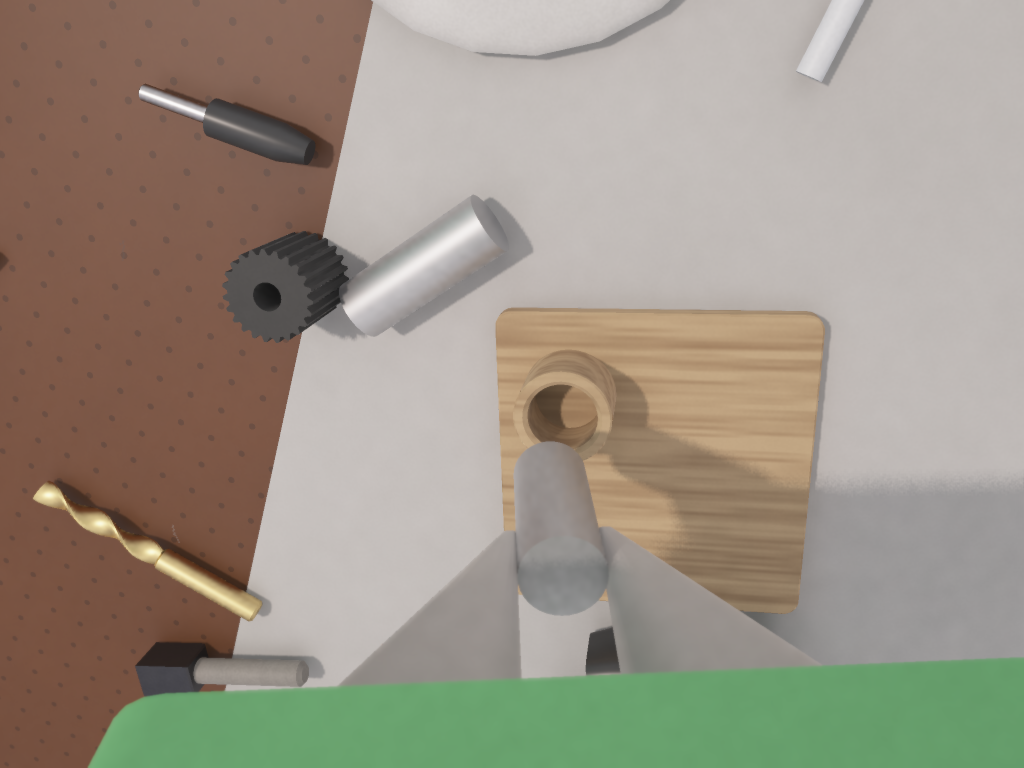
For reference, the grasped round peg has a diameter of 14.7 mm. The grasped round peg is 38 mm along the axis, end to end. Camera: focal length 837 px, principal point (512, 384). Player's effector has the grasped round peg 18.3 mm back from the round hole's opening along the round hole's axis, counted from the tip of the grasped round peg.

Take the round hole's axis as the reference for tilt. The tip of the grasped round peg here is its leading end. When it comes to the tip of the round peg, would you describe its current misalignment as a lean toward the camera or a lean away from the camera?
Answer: Away
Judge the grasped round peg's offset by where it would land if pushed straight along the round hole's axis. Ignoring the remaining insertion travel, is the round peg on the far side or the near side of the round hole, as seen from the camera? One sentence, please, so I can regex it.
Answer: It is on the far side.
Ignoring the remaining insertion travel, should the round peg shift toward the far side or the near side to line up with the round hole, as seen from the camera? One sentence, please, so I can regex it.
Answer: It should shift toward the near side.
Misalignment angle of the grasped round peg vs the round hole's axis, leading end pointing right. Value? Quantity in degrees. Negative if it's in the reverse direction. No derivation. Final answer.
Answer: -10
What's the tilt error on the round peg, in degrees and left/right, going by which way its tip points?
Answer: 10° left
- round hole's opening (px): (561, 419)
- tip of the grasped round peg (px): (549, 474)
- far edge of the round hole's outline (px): (552, 450)
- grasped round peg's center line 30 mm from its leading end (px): (559, 549)
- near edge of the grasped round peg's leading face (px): (558, 442)
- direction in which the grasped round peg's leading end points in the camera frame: [-0.01, -0.32, 0.95]
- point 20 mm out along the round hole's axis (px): (550, 457)
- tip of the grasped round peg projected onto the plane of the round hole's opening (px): (560, 438)
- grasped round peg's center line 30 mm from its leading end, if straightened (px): (526, 552)
